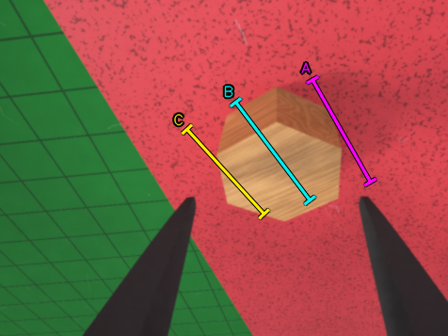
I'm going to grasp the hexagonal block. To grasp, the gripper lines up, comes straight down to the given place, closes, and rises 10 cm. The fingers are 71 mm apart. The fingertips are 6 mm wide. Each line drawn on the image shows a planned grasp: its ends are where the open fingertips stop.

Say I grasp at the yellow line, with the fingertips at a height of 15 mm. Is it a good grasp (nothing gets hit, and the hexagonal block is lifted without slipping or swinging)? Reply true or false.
false
